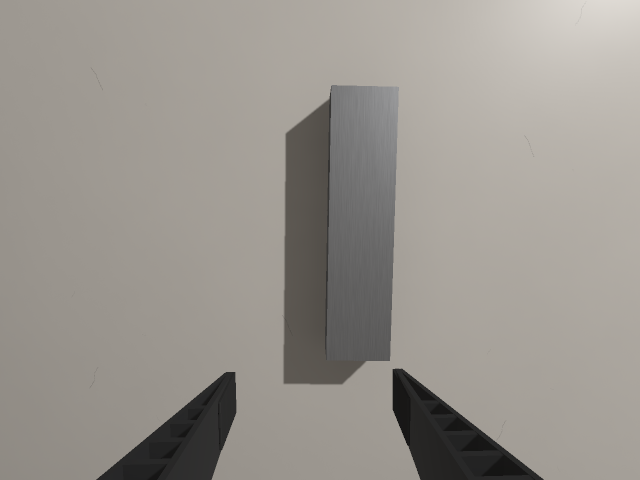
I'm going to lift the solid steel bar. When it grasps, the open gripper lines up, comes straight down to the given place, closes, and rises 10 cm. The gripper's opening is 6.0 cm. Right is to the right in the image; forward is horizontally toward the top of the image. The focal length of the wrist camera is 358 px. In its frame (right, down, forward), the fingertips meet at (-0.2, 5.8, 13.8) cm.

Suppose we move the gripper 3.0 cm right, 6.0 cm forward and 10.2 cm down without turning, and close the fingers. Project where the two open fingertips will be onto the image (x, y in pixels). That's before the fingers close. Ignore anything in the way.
(313, 225) and (404, 224)

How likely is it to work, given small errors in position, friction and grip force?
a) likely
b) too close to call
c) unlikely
a
